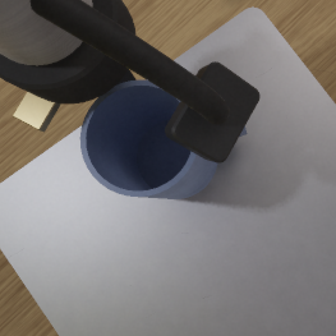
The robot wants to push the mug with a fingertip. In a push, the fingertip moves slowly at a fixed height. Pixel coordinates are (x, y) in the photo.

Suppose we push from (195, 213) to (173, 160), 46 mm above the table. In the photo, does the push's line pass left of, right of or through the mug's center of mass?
Through it

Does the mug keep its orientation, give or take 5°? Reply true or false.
true
